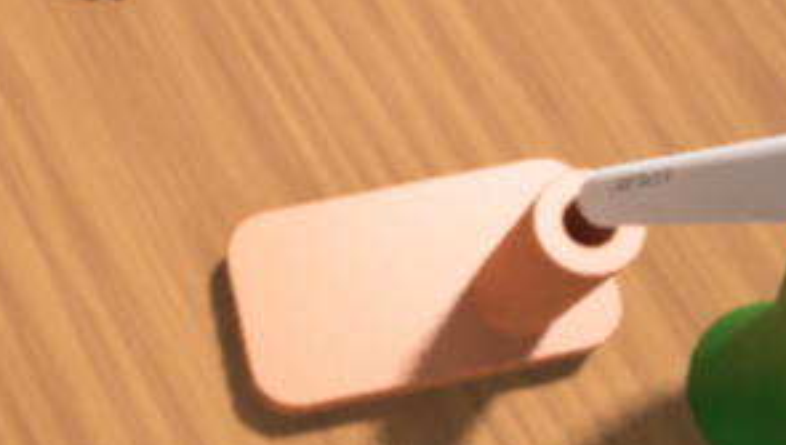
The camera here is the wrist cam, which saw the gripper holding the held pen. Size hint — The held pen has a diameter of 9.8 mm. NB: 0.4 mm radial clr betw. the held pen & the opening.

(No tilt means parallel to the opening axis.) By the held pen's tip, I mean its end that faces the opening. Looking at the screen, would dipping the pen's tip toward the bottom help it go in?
Yes
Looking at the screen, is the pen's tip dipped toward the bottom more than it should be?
No
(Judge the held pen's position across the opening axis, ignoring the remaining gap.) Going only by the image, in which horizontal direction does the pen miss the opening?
Leftward
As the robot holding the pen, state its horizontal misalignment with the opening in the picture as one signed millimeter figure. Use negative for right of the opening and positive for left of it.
+6 mm
